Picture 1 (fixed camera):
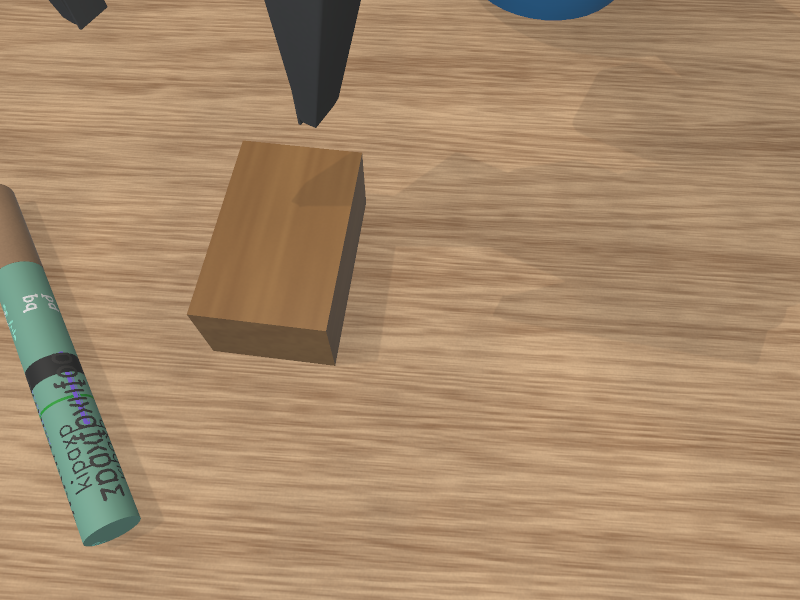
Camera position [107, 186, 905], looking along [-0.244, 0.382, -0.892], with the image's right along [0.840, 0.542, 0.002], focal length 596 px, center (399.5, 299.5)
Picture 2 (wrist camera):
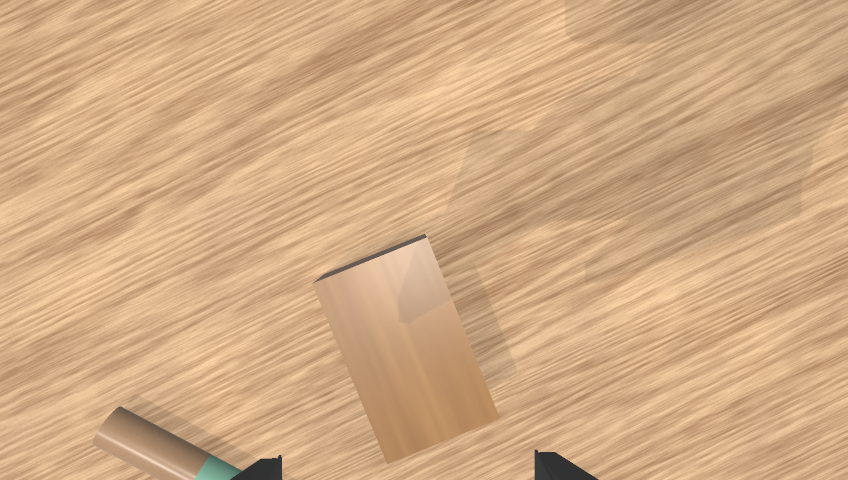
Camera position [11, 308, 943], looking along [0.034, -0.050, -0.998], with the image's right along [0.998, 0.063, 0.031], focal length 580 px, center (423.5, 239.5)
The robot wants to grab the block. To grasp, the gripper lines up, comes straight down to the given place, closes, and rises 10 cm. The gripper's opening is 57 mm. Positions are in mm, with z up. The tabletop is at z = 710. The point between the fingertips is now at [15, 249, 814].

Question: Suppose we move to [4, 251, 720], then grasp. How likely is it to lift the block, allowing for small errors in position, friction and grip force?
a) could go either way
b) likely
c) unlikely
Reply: c
